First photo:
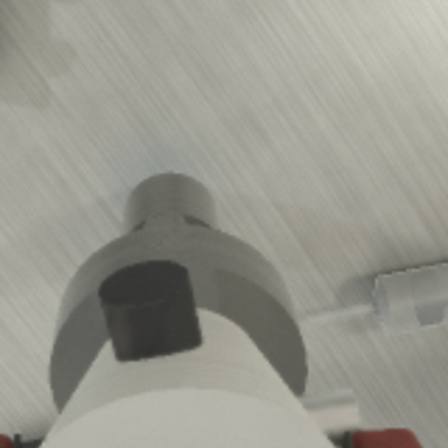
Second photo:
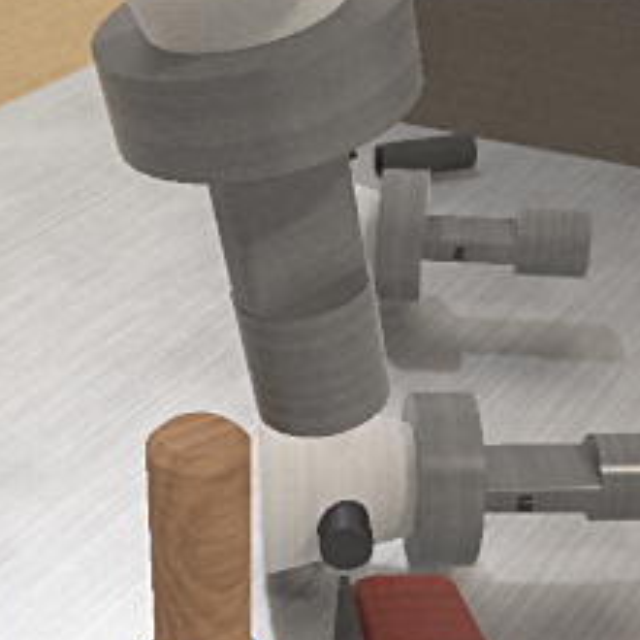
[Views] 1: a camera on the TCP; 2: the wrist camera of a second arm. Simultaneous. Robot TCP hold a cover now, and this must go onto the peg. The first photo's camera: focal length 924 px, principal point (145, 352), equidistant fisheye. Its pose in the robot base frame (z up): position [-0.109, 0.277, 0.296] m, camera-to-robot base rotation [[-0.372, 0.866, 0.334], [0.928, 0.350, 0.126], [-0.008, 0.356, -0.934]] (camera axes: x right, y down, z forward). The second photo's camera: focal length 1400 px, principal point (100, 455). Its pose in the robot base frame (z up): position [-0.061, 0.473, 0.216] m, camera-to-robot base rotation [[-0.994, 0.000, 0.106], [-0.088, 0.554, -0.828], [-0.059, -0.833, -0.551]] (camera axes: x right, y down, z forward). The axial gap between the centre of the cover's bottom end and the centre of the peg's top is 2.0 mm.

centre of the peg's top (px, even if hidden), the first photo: (165, 301)
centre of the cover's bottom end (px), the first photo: (170, 216)
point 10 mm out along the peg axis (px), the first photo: (166, 316)
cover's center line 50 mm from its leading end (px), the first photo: (177, 345)
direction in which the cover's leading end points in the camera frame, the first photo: [0.00, -0.54, 0.84]
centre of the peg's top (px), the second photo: (198, 432)
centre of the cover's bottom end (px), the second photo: (323, 397)
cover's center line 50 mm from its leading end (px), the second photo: (260, 80)
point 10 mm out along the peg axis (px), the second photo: (196, 373)
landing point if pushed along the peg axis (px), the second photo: (322, 409)
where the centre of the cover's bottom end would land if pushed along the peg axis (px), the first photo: (170, 214)
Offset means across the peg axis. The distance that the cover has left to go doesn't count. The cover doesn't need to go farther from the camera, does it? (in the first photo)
Yes, it does.
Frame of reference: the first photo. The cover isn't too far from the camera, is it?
No, it isn't.
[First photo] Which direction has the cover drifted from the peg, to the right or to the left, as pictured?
It has drifted to the right.
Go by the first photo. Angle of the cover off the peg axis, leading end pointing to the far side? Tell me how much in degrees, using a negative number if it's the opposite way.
-11.8
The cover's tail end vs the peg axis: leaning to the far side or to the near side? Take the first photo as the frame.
far side
